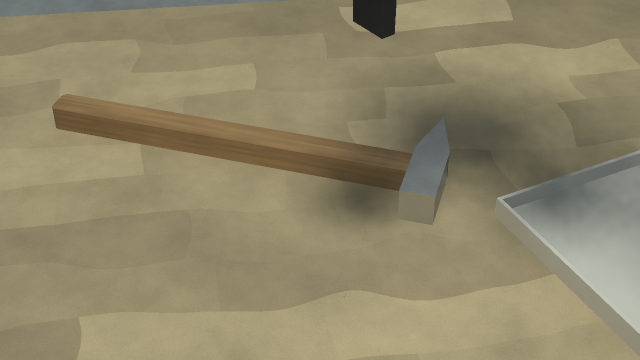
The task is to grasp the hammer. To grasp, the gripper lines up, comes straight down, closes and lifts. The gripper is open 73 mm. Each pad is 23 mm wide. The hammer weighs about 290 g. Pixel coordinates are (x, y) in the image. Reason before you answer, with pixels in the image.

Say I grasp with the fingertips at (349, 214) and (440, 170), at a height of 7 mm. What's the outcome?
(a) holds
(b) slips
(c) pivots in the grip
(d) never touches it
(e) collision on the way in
Way in: a finger hits the hammer at (430, 144).
Answer: e
